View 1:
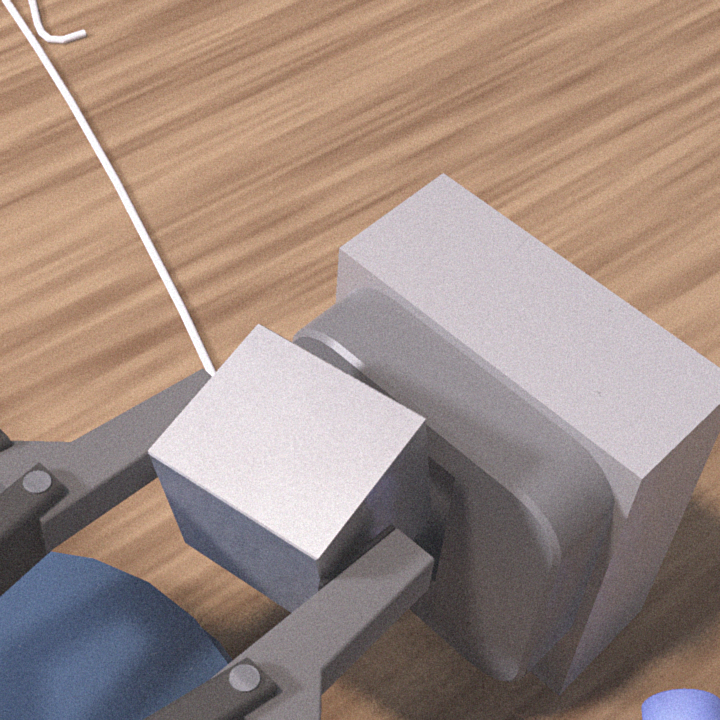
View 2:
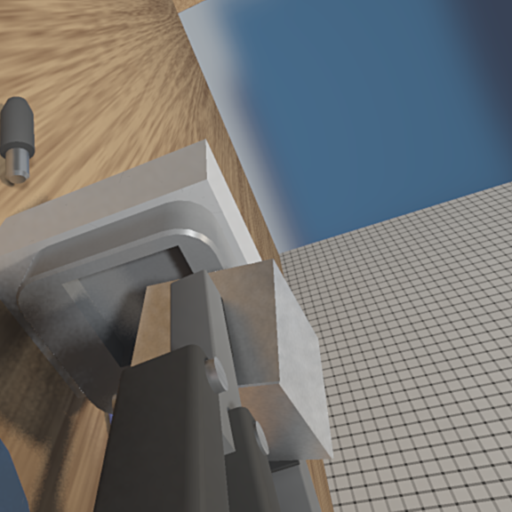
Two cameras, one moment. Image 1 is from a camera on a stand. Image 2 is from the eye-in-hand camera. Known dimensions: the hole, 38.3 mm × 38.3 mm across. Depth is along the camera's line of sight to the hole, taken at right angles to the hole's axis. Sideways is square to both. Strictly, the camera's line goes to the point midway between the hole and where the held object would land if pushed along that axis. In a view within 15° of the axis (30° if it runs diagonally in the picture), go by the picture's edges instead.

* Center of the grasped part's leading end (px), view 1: (348, 420)
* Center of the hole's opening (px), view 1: (372, 472)
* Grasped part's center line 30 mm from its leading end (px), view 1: (245, 549)
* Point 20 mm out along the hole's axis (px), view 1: (299, 533)
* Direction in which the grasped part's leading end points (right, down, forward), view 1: [0.58, -0.71, 0.40]
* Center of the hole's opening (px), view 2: (146, 311)
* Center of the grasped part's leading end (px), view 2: (233, 311)
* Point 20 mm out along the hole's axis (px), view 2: (139, 366)
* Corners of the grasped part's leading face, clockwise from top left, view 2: (147, 285), (273, 257), (317, 337), (203, 353)
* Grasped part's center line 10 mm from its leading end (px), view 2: (232, 345)
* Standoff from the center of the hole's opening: 9.1 mm
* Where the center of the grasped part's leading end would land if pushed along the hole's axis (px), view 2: (231, 288)
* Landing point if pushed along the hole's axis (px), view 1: (384, 392)
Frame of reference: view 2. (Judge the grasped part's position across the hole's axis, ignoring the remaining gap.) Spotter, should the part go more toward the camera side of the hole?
No
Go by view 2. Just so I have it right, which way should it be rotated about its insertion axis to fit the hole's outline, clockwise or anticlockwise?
Clockwise
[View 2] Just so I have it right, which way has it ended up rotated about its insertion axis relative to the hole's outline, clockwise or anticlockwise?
Anticlockwise
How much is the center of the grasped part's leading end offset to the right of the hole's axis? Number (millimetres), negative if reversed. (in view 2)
24.7
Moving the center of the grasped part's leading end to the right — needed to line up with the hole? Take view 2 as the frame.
No
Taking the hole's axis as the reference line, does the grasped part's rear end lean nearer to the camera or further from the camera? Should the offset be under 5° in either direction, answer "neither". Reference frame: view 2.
Further
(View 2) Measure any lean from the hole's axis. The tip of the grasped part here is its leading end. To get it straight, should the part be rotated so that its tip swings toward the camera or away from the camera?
Away from the camera
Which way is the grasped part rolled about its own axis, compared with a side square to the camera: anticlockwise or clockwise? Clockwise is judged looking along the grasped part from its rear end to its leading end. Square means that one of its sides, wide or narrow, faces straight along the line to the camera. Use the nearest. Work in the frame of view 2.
Anticlockwise
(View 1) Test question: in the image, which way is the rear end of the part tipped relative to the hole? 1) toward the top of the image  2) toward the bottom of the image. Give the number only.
2
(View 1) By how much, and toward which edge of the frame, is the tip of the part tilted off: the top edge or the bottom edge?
12° toward the top edge
